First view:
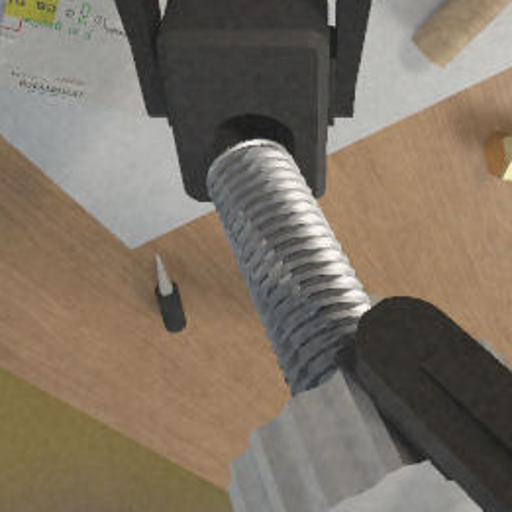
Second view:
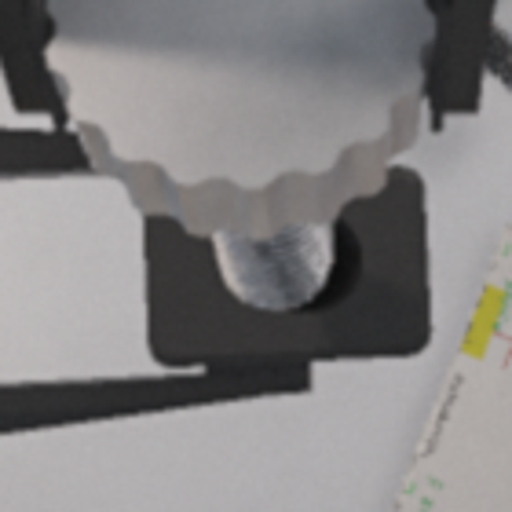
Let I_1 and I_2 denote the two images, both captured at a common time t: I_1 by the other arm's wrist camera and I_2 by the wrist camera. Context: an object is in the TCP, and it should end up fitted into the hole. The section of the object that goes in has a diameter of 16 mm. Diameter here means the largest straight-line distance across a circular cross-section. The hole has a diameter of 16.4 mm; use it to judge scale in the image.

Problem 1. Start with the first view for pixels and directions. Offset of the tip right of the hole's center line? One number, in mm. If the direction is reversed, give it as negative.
-0.6
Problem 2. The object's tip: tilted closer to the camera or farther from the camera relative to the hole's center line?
Farther
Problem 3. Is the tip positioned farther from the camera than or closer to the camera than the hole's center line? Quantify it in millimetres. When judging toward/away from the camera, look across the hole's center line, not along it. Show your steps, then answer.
Tip at [248, 171], hole at [253, 145]
Gap along the axis ≈ 11.3 mm
Pushed straight in, it lands at [252, 127]
Its miss has a component of 18.3 px closer to the camera
Scale that way ≈ 3.81 px/mm
Offset = 18.3 / 3.81 = 4.8 mm
Answer: 4.8 mm closer
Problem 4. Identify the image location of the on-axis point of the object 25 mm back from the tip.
[299, 278]
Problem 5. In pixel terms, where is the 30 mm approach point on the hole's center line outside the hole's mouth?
[243, 275]
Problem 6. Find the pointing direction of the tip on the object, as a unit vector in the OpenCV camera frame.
[-0.37, -0.66, 0.66]
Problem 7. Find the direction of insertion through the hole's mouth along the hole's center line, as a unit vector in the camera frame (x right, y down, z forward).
[0.00, -0.73, 0.68]
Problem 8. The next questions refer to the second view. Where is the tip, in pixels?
[276, 260]
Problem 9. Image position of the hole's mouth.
[309, 260]
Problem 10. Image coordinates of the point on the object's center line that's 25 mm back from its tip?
[265, 182]
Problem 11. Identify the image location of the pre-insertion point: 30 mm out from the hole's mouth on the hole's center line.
[312, 254]
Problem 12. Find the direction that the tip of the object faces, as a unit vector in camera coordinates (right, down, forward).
[-0.01, 0.39, 0.92]
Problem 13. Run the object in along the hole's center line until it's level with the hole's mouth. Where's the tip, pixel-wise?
[277, 262]
